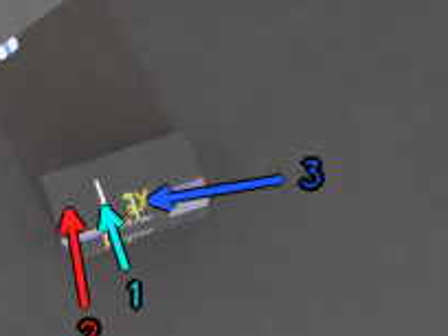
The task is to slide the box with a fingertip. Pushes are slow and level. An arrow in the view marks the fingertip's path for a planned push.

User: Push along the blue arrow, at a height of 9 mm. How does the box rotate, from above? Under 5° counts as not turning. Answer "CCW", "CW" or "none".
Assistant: none
